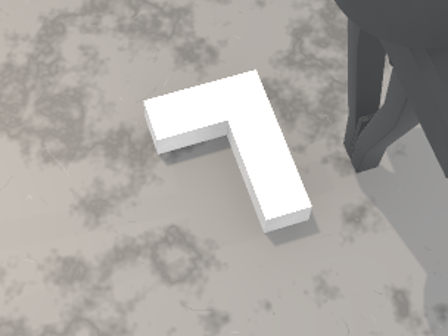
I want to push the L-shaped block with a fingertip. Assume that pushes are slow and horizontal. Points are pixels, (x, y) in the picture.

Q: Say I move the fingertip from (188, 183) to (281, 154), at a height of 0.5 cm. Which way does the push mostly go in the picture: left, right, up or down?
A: right

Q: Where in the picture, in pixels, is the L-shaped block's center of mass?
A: (236, 139)

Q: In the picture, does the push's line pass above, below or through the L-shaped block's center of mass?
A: Below it

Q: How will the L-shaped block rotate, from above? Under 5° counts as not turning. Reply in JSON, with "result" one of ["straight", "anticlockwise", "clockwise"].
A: {"result": "anticlockwise"}
